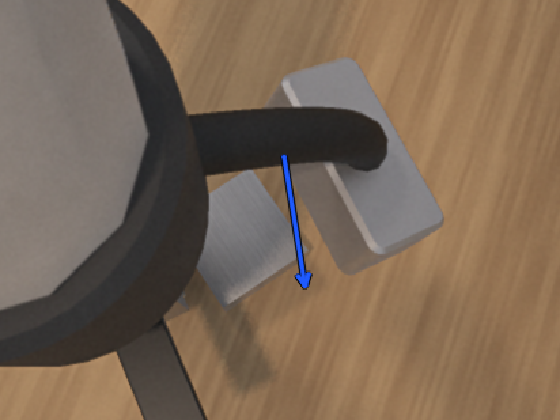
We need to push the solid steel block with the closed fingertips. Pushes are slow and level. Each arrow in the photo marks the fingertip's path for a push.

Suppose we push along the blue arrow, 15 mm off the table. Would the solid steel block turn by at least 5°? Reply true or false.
true
